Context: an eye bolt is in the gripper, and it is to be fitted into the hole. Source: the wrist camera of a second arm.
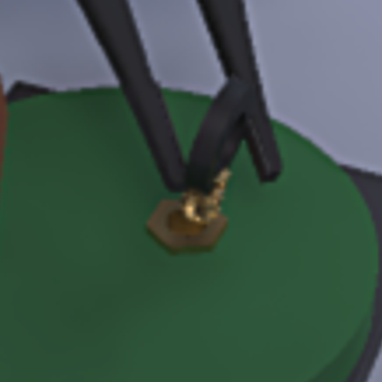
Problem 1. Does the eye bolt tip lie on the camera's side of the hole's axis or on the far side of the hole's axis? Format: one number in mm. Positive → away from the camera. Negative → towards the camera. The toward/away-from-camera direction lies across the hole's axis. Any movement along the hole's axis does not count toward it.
+1

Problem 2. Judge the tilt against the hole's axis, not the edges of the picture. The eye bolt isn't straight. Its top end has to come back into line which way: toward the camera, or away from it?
toward

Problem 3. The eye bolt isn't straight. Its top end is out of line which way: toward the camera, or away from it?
away

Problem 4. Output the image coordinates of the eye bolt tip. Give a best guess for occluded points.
(197, 211)

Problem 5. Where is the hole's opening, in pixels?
(186, 221)

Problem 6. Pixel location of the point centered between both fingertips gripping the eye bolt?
(226, 182)

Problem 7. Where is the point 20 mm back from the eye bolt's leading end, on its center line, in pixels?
(222, 132)

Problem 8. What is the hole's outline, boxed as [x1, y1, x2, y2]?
[165, 207, 207, 235]

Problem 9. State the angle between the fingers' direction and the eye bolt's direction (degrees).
69°

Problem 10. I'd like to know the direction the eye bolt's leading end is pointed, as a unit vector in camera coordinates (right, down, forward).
[-0.19, 0.84, 0.51]

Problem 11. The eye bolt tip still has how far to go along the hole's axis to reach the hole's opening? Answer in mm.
2 mm

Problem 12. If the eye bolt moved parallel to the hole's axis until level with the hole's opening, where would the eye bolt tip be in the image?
(197, 219)

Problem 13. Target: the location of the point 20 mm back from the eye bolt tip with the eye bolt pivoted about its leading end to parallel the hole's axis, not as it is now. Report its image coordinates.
(198, 135)

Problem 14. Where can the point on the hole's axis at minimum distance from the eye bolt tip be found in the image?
(186, 213)
